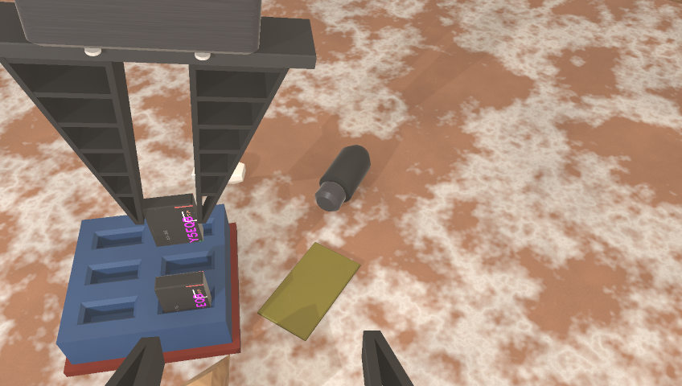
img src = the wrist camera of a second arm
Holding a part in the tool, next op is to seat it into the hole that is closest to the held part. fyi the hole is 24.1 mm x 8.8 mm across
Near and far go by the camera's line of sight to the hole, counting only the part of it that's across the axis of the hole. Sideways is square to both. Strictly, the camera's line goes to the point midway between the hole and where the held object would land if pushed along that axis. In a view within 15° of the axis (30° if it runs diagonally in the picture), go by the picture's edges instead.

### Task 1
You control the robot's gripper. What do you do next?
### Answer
It's lined up and straight, so slide it straight in.
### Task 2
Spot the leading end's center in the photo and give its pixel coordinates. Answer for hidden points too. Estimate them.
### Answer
[180, 238]
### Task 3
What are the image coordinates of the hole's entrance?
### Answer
[187, 262]
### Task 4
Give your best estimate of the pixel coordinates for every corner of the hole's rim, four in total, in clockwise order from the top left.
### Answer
[165, 258], [210, 253], [210, 266], [164, 272]
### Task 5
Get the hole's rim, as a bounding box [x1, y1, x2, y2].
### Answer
[164, 253, 210, 272]
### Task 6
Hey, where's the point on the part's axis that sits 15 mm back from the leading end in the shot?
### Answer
[173, 219]
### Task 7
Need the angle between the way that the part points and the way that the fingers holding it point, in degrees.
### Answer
11
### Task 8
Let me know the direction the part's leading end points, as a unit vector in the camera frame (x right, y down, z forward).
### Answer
[0.01, 0.68, 0.73]
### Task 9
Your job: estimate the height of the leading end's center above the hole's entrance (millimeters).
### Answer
21
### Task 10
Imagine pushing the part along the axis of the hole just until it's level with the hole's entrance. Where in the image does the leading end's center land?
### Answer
[188, 262]
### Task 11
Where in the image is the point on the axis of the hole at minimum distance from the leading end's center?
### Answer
[179, 238]
